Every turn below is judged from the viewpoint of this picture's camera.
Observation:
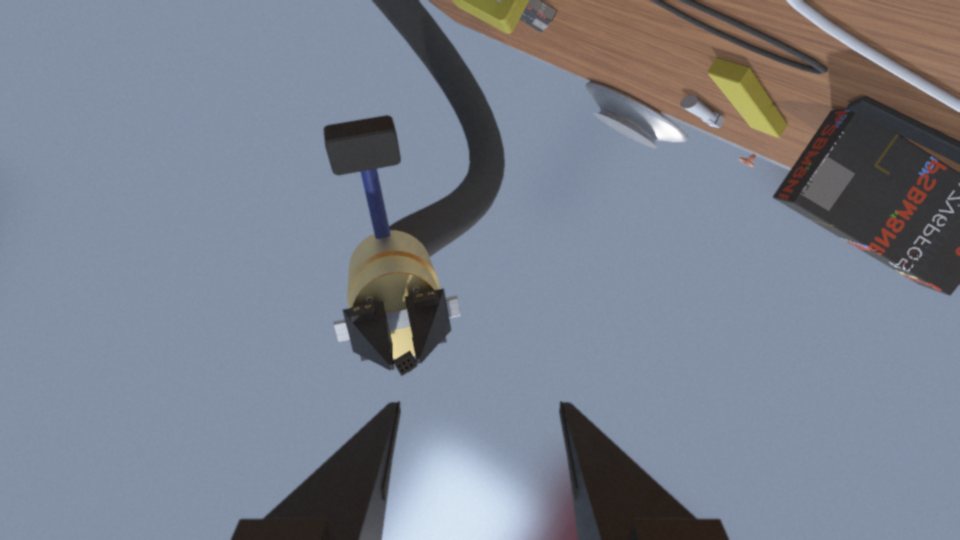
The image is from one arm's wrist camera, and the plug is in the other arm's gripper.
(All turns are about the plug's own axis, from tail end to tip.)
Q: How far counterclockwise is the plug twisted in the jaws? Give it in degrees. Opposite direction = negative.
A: 19
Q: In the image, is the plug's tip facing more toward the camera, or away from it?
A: Toward
